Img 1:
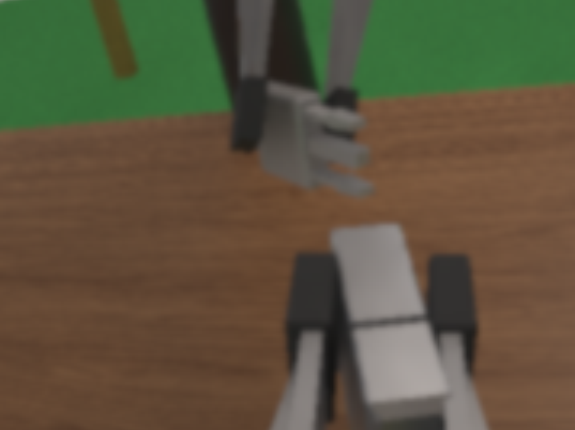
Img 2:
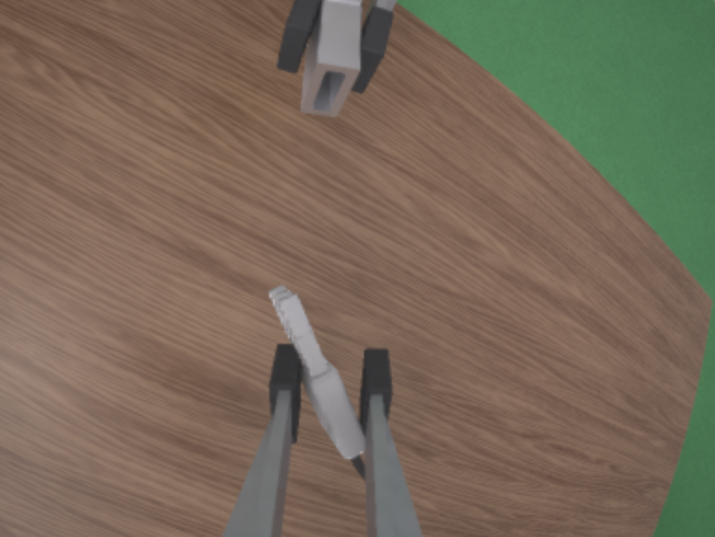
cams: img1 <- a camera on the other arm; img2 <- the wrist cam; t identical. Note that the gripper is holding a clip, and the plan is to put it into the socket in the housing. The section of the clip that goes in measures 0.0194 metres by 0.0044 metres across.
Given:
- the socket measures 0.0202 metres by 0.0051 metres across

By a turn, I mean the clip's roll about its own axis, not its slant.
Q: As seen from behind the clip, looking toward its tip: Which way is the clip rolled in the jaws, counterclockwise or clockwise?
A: Clockwise
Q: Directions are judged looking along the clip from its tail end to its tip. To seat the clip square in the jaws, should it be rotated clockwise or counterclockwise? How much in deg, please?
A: Counterclockwise, 18.7°
